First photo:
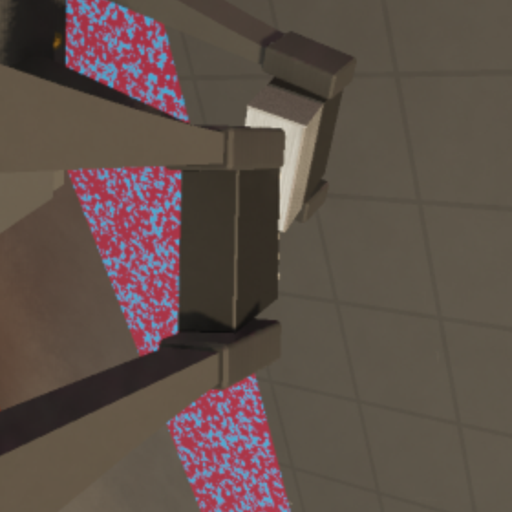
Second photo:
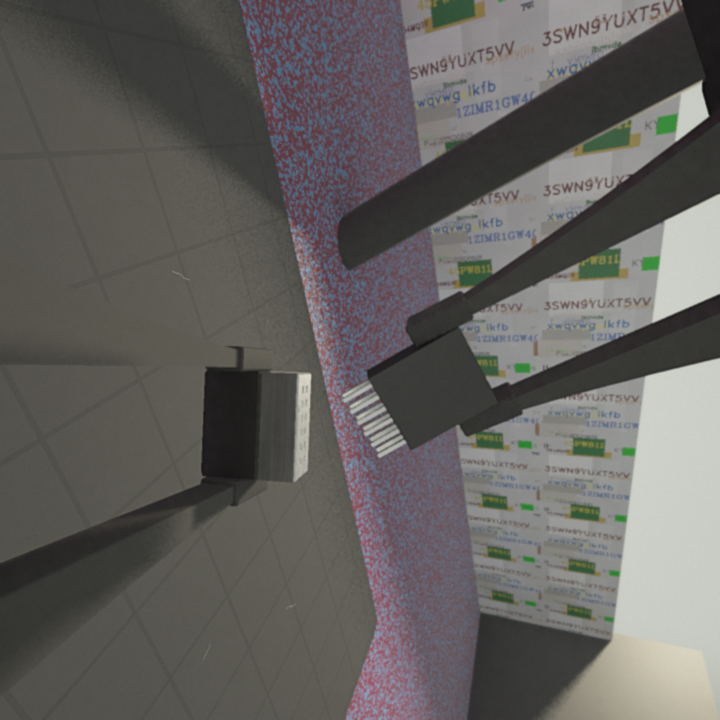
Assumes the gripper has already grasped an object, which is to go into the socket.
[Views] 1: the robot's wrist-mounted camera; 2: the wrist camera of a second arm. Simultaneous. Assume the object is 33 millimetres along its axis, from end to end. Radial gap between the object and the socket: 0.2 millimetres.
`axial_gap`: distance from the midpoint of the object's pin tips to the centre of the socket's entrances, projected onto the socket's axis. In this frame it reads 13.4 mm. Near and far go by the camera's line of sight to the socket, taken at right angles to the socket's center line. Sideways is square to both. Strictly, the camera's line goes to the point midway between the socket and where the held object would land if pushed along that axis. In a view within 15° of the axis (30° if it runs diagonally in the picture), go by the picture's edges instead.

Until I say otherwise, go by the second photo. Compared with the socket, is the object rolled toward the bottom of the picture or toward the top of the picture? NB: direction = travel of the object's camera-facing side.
Down
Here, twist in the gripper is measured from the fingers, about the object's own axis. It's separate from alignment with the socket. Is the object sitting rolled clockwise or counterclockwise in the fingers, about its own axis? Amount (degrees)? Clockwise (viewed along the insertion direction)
0°
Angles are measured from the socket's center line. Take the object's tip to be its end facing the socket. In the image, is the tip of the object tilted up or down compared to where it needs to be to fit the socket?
down
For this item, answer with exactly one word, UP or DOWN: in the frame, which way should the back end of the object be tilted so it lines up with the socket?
DOWN
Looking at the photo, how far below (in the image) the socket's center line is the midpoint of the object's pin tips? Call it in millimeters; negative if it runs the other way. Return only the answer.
-0.5
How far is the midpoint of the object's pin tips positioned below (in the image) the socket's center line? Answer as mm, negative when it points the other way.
-0.5
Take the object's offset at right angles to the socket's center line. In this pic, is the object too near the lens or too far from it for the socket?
Too far
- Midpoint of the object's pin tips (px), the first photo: [267, 225]
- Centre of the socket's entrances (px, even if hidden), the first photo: [265, 172]
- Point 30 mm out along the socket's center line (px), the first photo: [188, 270]
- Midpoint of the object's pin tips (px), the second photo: [360, 425]
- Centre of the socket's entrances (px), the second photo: [303, 424]
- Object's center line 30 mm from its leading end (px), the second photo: [463, 367]
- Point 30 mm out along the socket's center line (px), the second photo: [425, 431]
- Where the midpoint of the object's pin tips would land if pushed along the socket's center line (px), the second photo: [310, 423]
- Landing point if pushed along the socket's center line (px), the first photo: [296, 185]
